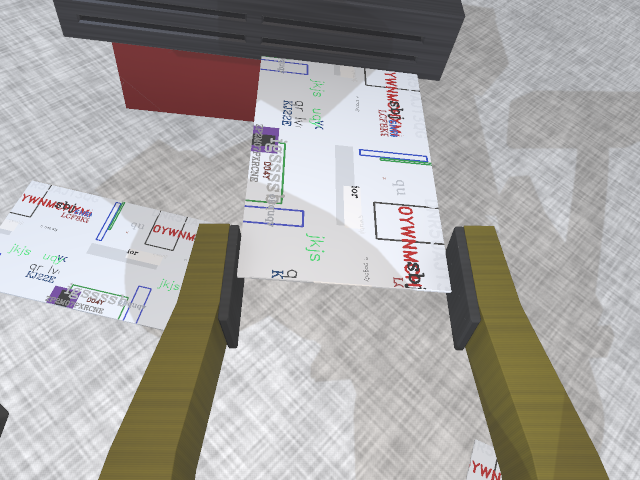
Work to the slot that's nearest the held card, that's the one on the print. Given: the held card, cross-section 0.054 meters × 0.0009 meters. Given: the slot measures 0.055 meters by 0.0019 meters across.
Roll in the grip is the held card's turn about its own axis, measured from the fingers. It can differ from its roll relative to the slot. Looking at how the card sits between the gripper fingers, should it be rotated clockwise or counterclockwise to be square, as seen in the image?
Counterclockwise
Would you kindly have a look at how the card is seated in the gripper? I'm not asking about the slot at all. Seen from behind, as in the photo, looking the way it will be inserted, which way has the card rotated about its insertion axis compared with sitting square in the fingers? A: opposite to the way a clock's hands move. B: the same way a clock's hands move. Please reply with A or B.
B
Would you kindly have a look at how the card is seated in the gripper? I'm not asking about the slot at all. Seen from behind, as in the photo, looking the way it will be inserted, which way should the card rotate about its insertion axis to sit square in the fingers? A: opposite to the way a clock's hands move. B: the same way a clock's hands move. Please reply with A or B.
A
